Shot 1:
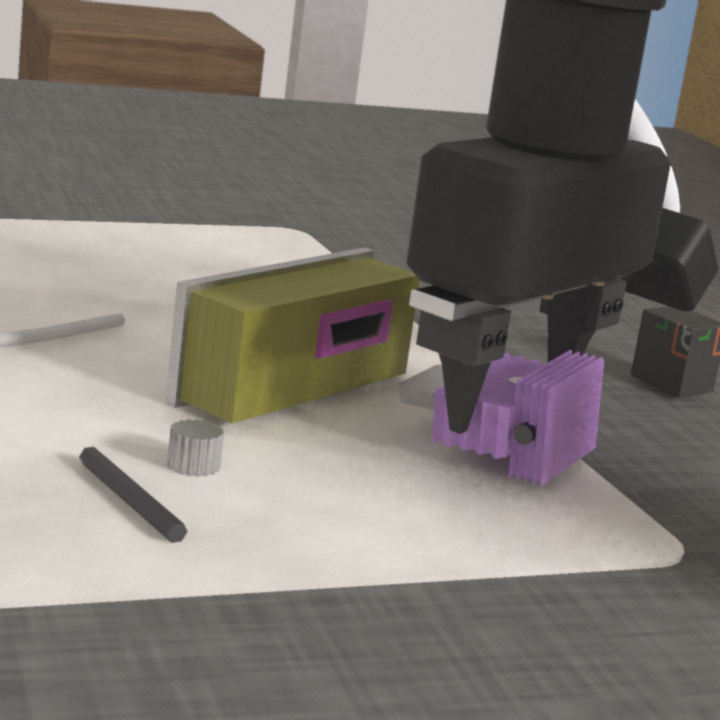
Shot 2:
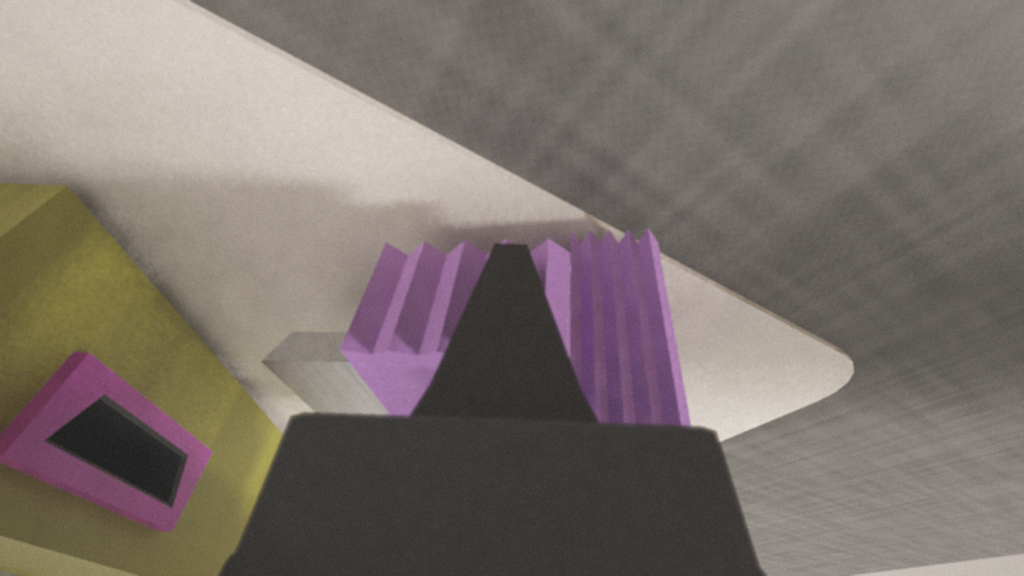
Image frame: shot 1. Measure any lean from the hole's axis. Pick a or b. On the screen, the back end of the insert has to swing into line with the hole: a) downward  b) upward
a
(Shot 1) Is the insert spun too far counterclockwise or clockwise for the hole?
Counterclockwise
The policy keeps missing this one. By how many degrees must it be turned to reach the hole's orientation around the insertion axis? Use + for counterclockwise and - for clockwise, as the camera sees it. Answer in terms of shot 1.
-2°
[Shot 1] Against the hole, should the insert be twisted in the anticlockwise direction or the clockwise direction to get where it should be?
clockwise
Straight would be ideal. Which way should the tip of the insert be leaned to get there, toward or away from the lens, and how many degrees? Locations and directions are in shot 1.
Away from the lens, 6°
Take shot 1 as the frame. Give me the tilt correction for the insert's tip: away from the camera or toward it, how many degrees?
Away from the camera, 6°
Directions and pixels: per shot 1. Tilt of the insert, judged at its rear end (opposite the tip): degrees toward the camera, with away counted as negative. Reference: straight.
-6°
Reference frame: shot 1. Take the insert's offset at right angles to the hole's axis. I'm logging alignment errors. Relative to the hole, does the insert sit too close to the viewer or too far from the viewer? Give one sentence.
It sits too far from the viewer.
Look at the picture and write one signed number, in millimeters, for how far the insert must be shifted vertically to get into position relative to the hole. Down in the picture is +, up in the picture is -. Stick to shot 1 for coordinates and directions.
-11 mm
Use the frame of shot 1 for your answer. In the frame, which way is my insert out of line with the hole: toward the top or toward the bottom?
bottom
